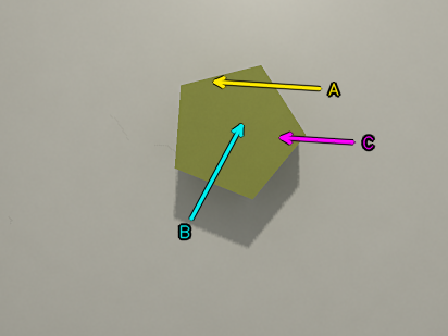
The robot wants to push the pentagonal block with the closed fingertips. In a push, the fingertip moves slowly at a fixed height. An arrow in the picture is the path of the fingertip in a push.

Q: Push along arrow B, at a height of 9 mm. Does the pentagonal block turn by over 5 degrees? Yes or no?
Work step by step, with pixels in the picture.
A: The push goes from [191, 218] to [241, 125].
In the picture, it goes mostly up.
The center of mass is at [235, 132].
The push's line passes through the center of mass.
Pushing up, through the center of mass, slides it with almost no turn.
Answer: No
